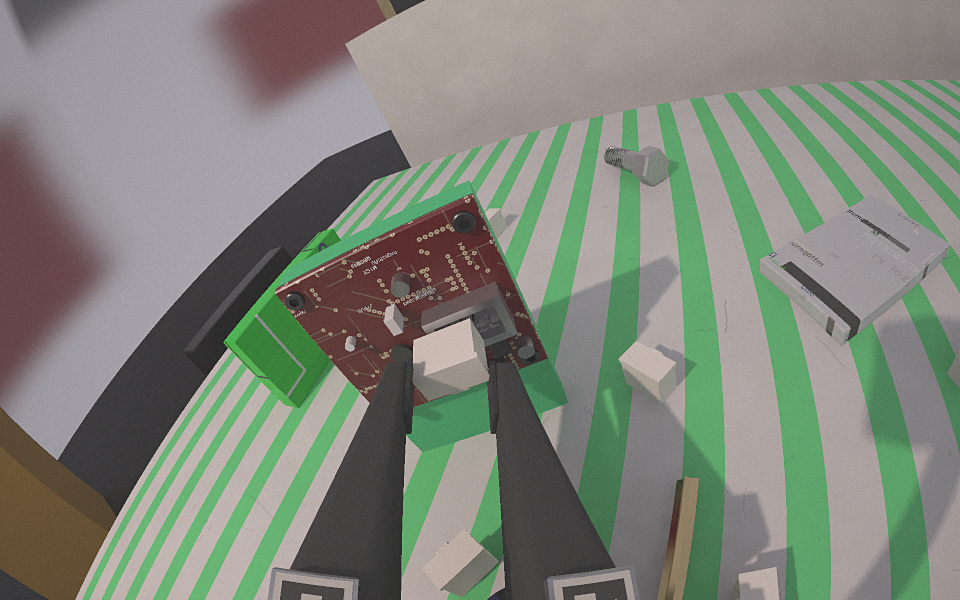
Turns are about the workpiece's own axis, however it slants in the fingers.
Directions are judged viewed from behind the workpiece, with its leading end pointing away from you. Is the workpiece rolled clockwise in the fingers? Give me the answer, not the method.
No
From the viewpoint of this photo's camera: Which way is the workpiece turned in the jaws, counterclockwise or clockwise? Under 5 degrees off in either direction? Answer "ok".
Counterclockwise
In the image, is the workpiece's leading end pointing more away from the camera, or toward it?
Away
